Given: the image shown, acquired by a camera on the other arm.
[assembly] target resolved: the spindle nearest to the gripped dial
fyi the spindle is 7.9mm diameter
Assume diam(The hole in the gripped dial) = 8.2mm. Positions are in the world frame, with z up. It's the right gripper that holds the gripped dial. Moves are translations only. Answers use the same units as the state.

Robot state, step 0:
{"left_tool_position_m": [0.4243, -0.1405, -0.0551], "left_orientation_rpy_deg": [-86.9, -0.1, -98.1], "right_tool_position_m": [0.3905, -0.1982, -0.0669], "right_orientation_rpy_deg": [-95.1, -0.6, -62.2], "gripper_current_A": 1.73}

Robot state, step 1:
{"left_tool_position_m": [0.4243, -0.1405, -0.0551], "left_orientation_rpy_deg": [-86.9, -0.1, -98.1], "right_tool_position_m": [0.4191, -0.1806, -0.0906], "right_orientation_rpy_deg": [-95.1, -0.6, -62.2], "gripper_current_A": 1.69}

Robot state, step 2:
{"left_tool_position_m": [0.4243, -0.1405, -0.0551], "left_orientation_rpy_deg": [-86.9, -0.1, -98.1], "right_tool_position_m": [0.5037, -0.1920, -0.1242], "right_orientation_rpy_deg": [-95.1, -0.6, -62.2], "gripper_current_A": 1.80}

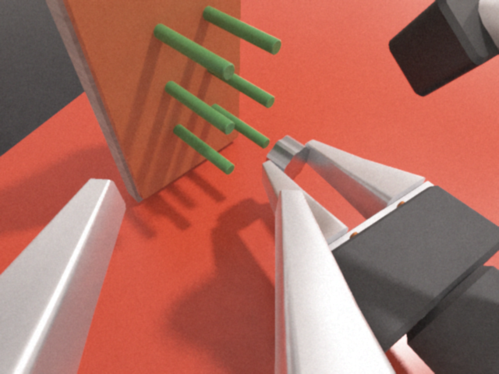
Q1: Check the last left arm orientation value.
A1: [-86.9, -0.1, -98.1]

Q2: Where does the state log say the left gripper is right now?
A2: [0.4243, -0.1405, -0.0551]

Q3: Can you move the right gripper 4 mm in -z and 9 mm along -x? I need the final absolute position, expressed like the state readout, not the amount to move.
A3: [0.4947, -0.1920, -0.1282]
